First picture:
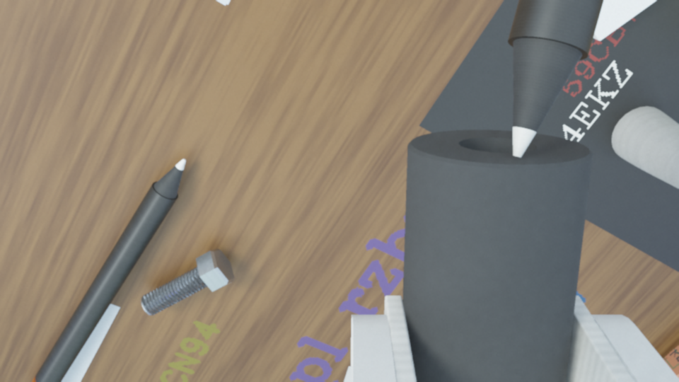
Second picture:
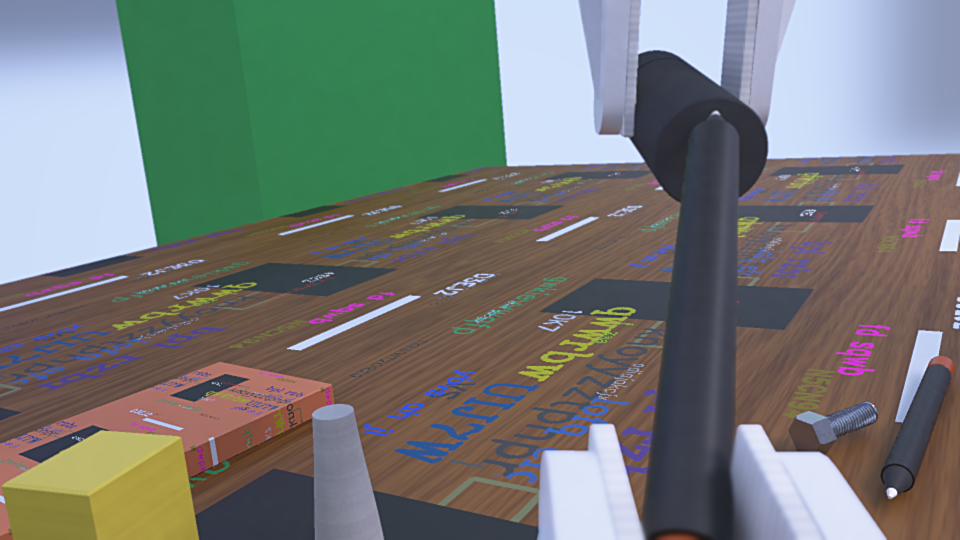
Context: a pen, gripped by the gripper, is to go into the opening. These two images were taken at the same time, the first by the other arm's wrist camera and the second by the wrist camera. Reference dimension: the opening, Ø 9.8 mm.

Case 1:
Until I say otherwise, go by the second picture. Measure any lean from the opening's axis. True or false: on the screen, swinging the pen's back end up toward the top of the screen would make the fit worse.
False

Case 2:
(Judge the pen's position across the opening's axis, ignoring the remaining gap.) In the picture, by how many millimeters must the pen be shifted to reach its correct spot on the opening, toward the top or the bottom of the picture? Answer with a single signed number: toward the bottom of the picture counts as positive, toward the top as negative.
+8.3 mm

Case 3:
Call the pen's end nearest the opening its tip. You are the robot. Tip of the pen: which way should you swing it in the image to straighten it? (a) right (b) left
b
